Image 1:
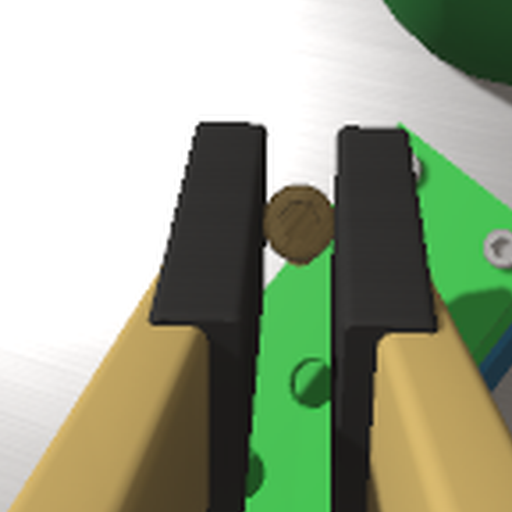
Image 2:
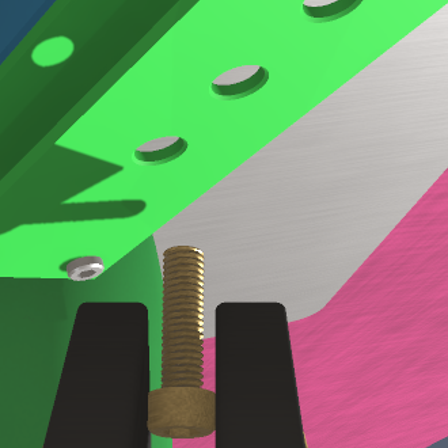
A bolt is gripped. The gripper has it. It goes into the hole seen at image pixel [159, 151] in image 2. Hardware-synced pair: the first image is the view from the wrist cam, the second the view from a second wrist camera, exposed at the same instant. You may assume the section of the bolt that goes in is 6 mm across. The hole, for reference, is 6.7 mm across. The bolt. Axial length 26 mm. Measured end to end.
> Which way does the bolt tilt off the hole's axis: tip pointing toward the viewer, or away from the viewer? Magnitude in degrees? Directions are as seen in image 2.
2 degrees away
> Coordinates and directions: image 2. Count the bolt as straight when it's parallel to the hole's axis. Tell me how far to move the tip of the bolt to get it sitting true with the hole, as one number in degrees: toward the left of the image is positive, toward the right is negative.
15°
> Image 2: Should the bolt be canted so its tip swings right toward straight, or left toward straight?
Left
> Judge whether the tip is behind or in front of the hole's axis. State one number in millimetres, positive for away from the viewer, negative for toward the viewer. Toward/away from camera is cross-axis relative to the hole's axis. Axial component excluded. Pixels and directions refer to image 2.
19.0
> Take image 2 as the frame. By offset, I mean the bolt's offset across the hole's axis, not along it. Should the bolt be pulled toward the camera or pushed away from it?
pulled
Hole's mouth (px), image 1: (313, 383)
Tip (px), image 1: (299, 246)
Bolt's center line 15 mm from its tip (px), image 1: (299, 232)
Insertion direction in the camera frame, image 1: [0.25, 0.36, 0.90]
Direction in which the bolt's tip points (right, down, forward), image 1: [-0.02, 0.35, 0.94]
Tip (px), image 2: (183, 252)
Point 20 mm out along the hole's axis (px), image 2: (200, 292)
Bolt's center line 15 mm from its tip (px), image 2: (182, 354)
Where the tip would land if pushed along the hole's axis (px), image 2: (171, 208)
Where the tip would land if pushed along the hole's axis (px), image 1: (311, 253)
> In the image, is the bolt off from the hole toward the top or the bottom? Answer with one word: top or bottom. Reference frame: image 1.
top
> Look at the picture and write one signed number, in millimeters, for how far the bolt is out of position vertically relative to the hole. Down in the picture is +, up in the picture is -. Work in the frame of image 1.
-17.9 mm
